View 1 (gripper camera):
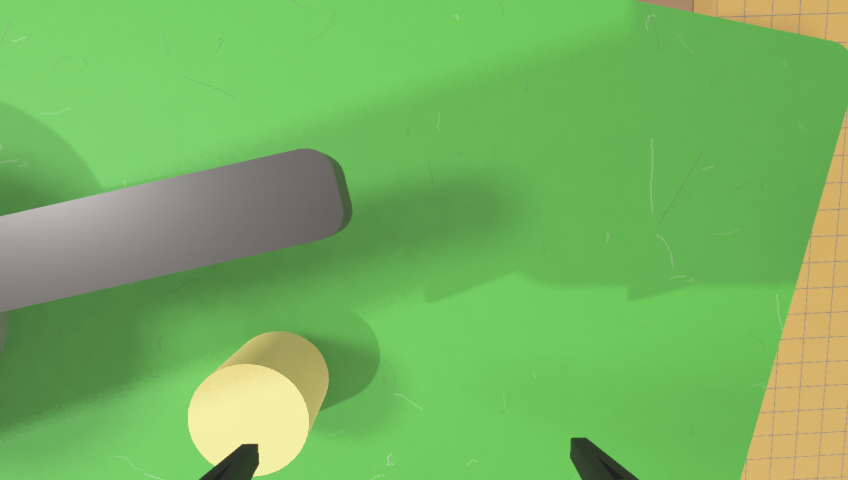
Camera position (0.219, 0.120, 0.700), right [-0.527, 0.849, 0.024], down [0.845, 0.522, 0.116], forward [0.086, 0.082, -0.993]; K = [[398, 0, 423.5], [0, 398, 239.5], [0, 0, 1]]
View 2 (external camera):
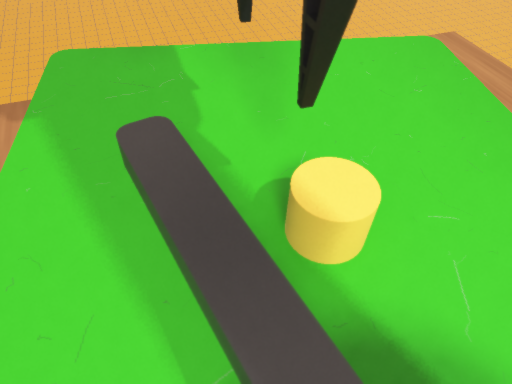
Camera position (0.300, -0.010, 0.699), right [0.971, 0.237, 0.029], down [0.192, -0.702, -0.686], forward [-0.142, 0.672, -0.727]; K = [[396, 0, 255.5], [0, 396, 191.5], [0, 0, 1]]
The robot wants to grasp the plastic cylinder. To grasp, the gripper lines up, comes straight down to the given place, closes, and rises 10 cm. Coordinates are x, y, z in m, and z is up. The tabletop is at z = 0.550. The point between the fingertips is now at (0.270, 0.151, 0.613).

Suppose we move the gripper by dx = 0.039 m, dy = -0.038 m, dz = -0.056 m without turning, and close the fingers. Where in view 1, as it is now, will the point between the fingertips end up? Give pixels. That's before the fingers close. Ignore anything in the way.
(274, 389)

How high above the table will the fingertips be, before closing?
0.008 m

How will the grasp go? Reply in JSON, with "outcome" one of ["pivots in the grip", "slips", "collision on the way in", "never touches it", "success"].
{"outcome": "success"}
